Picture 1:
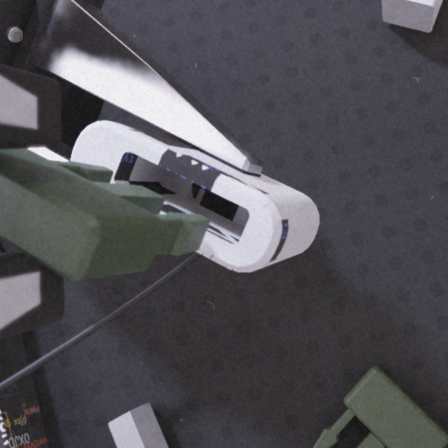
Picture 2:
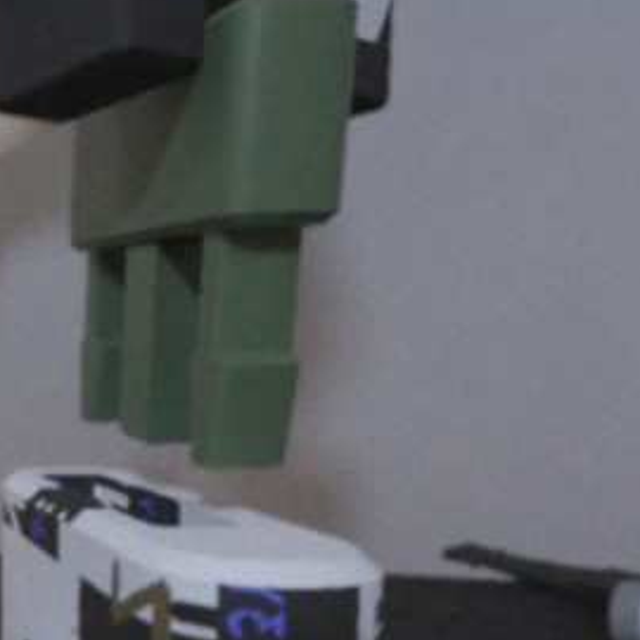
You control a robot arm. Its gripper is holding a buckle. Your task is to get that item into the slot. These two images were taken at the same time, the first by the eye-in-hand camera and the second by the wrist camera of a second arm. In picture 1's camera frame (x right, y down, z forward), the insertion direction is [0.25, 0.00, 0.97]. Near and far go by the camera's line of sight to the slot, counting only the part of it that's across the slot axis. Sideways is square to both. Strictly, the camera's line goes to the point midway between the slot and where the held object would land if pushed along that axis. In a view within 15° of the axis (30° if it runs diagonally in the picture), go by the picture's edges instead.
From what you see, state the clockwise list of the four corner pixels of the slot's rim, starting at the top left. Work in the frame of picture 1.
[125, 148], [252, 211], [236, 246], [111, 182]
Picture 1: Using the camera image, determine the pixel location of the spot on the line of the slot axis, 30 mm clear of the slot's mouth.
[100, 197]
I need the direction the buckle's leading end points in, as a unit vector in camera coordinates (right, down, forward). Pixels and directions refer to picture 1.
[0.32, 0.04, 0.95]
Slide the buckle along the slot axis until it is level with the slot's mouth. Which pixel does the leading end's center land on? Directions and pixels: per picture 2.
[163, 498]
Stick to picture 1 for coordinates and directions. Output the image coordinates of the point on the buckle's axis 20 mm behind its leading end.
[86, 205]
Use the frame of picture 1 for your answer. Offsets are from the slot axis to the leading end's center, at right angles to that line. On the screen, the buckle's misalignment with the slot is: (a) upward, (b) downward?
(b) downward
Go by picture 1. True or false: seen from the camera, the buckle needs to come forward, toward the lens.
True
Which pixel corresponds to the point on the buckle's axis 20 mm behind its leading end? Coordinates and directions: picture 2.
[175, 256]
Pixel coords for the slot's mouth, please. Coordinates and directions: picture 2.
[120, 495]
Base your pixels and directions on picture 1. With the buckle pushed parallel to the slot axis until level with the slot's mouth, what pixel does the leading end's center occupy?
[164, 206]
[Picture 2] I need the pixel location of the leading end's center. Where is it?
[165, 438]
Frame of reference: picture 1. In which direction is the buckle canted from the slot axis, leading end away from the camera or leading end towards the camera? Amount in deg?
4.2° towards
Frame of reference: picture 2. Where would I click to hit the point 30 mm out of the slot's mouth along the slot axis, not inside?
[124, 232]
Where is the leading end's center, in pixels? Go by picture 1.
[149, 207]
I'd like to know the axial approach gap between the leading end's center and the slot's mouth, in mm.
7
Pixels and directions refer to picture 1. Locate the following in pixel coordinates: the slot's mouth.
[179, 196]
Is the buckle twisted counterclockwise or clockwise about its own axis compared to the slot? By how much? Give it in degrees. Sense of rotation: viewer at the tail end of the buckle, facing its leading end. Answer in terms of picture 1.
1.1° counterclockwise
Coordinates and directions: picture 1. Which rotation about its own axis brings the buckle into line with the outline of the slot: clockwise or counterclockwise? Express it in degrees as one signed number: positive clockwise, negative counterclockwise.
1.1
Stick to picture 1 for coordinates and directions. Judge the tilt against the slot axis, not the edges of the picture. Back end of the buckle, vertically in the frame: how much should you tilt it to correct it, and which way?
2.3°, down
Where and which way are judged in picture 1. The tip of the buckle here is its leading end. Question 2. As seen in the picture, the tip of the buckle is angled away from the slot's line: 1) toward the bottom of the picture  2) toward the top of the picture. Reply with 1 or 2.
1
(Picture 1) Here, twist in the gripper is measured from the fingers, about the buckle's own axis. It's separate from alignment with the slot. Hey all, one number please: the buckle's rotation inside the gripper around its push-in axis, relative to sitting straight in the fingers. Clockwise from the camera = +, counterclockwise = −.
24.2°
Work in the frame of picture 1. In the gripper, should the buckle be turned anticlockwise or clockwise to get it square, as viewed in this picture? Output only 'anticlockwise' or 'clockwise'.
anticlockwise
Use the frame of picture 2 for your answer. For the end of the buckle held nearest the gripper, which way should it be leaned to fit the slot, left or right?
left
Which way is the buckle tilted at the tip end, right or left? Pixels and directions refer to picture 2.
Left
